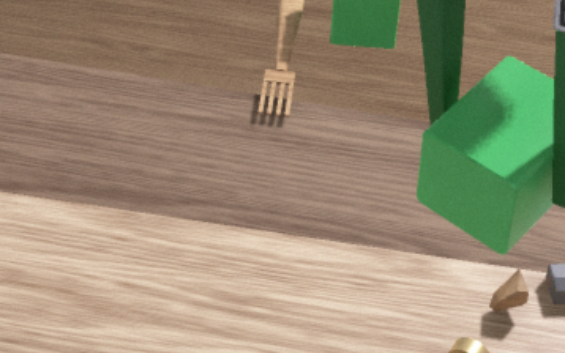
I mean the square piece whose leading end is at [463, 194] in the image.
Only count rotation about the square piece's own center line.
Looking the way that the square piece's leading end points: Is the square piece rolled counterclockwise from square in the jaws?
yes

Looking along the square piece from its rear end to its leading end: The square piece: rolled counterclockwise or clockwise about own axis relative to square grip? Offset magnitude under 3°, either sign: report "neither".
counterclockwise

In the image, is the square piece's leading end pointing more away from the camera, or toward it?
toward

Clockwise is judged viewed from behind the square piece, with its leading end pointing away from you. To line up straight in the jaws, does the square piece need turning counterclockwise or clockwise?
clockwise

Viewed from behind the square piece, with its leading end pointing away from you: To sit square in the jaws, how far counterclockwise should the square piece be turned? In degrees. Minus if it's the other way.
-15.2
